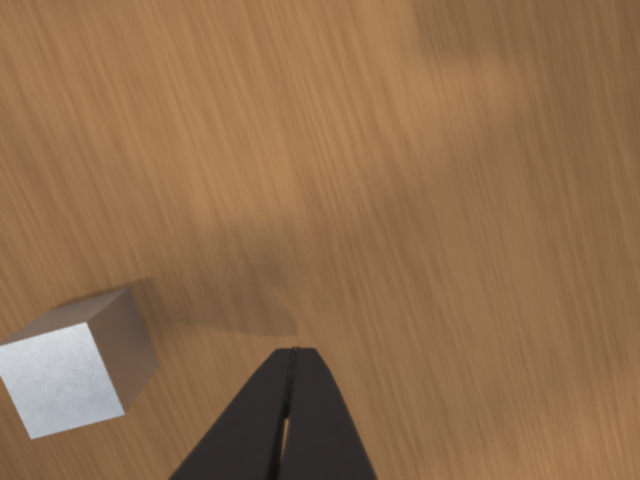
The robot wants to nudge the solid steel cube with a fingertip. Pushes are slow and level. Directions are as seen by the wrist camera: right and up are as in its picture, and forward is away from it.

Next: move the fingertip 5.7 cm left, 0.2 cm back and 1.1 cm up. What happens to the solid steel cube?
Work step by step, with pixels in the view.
The push goes from (296, 353) to (101, 316).
In the view, it goes mostly left.
The center of mass is at (83, 358). Projected to the push's height, it's at (86, 355).
The push's line passes above the center of mass.
Pushing left, above the center of mass, turns it counterclockwise.
Answer: It slides, and turns counterclockwise by about 35° (seen from above).

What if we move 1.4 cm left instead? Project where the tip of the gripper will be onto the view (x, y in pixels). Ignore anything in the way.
(247, 353)

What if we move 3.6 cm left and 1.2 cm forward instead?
(185, 344)

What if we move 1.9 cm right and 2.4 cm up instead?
(360, 271)
